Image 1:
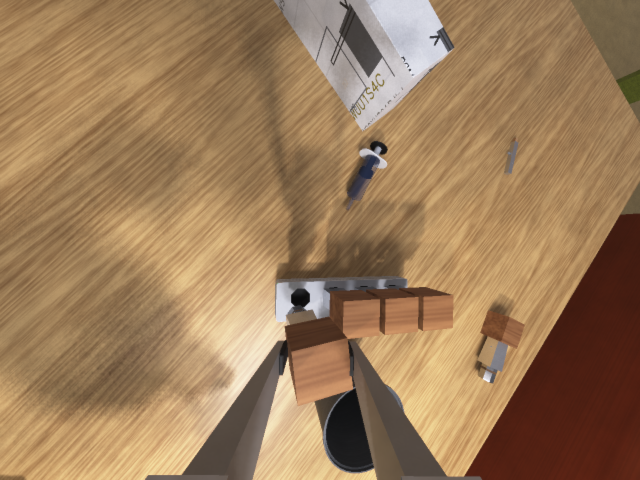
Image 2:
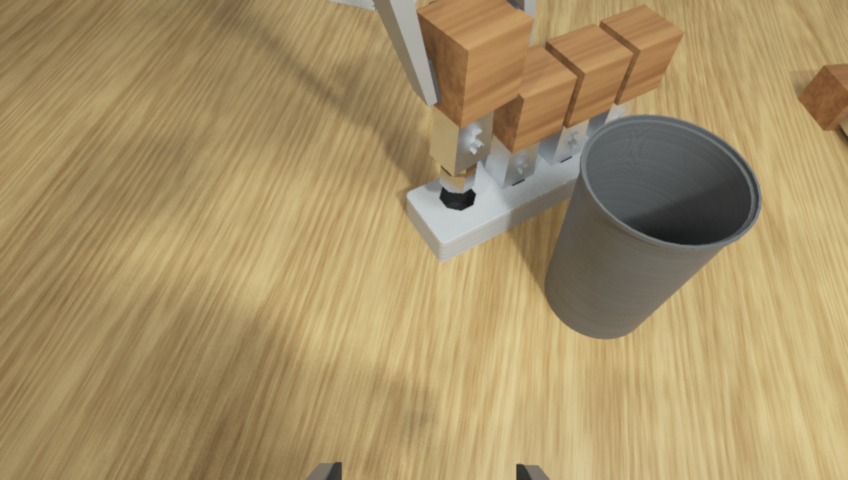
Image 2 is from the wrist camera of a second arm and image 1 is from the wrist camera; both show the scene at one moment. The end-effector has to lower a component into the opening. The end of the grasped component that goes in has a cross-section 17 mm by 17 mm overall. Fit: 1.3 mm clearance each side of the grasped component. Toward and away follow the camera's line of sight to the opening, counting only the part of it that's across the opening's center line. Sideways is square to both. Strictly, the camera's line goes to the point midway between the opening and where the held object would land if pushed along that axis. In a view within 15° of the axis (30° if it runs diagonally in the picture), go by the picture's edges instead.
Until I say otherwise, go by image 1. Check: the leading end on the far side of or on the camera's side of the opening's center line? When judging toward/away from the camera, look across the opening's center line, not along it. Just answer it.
far side

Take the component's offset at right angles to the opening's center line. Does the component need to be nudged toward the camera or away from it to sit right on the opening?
Toward it

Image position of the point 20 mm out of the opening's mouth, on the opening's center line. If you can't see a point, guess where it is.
(304, 303)

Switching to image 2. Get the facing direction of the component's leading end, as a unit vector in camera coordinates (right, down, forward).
[-0.03, 0.55, 0.84]

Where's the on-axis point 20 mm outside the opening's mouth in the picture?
(460, 171)

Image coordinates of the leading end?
(457, 180)

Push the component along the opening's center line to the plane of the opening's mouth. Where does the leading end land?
(454, 211)

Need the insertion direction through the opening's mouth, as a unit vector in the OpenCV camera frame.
[-0.03, 0.55, 0.83]

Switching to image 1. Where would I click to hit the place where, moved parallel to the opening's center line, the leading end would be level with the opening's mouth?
(292, 306)

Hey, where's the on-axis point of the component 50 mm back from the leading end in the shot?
(308, 339)

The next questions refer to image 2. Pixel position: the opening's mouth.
(457, 196)

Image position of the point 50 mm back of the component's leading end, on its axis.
(465, 99)

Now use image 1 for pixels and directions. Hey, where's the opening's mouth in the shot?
(300, 298)

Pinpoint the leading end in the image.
(296, 314)

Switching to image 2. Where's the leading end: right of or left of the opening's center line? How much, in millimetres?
left, 1.1 mm
